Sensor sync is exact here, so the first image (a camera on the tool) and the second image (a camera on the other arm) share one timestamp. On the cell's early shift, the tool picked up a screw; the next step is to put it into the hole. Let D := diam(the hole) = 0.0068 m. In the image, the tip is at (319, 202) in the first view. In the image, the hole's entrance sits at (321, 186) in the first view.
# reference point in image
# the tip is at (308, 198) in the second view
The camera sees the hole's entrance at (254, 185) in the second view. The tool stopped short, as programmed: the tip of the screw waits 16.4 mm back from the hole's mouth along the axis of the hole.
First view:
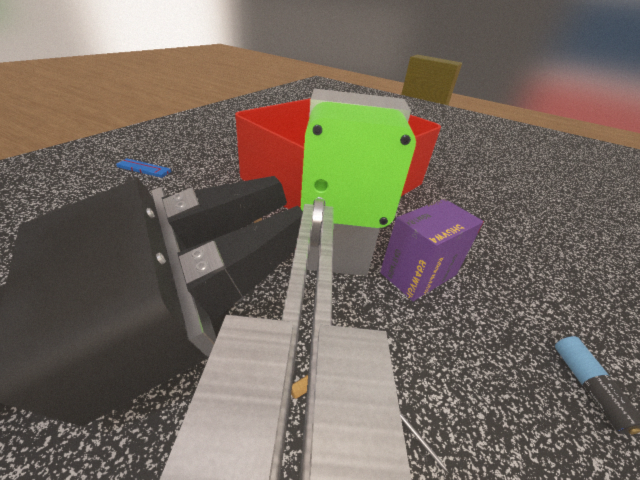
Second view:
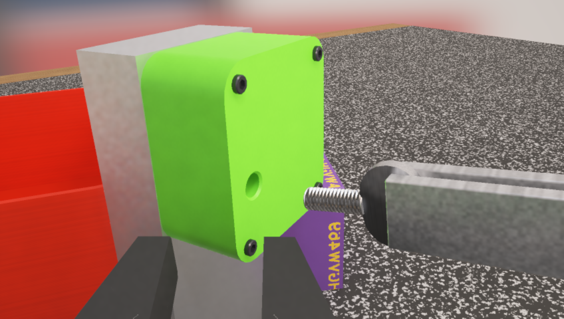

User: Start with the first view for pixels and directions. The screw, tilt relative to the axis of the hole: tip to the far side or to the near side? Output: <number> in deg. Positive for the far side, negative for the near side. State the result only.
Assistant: +10
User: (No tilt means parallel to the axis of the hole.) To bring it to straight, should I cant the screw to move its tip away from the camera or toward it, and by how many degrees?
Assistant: Tip toward the camera, 10°
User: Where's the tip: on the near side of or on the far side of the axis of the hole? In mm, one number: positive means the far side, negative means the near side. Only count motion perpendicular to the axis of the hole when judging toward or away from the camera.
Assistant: -0.1
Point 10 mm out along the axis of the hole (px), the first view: (319, 196)
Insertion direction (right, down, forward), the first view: [0.06, -0.62, 0.78]
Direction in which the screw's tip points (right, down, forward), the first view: [0.04, -0.48, 0.88]
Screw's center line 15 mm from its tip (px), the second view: (363, 202)
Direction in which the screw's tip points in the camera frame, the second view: [-0.84, -0.02, 0.54]
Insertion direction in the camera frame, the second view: [-0.86, -0.18, 0.48]
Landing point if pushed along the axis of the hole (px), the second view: (254, 185)
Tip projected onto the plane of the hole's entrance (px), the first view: (321, 186)
